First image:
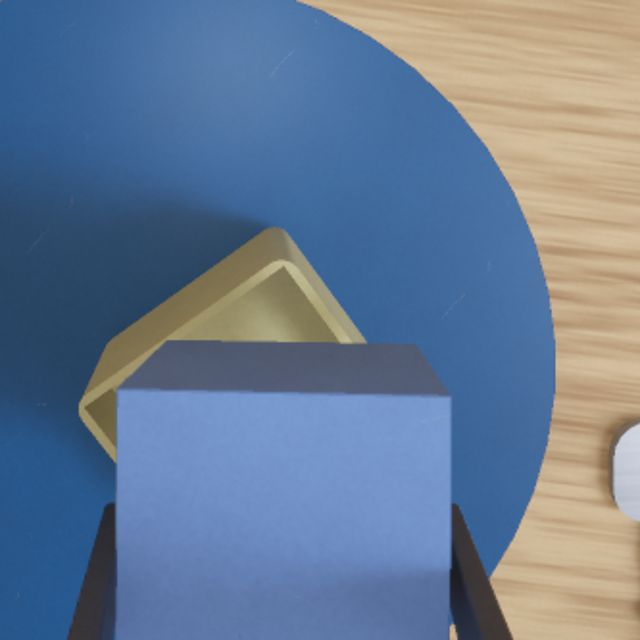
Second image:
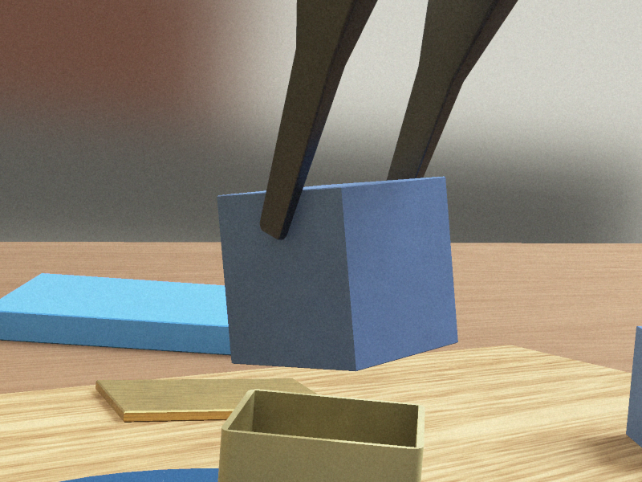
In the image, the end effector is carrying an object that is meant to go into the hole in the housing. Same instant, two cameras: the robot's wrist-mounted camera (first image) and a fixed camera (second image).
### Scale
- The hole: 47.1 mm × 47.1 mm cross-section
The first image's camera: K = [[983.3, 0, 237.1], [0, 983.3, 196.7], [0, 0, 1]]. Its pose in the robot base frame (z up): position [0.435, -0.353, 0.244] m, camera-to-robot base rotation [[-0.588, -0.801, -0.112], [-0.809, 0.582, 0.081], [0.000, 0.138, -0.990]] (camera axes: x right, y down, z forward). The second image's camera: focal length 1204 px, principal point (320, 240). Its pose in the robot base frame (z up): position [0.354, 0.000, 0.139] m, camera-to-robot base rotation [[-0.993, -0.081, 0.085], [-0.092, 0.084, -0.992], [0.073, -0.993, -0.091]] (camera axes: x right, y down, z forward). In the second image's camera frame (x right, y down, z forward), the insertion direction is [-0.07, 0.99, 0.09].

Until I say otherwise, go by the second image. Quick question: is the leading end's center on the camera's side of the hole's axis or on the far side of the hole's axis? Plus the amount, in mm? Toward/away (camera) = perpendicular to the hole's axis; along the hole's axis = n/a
4.7 mm to the far side

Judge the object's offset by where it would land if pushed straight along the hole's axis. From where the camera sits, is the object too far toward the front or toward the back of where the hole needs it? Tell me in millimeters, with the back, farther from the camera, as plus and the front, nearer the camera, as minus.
+4.7 mm

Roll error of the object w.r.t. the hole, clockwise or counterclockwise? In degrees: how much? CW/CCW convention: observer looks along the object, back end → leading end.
36.0° clockwise

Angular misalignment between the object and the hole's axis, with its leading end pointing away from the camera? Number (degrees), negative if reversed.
-1.6
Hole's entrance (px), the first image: (255, 433)
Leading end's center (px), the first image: (289, 465)
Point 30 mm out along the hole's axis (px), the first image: (259, 503)
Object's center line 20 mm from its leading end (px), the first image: (286, 500)
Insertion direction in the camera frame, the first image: [0.00, -0.14, 0.99]
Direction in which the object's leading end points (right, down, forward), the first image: [0.08, 0.00, 1.00]
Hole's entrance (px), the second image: (329, 416)
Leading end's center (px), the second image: (345, 353)
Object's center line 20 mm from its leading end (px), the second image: (339, 279)
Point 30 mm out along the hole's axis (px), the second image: (337, 305)
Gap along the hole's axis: 16.5 mm
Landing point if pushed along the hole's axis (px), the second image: (341, 413)
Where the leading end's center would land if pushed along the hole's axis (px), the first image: (284, 430)
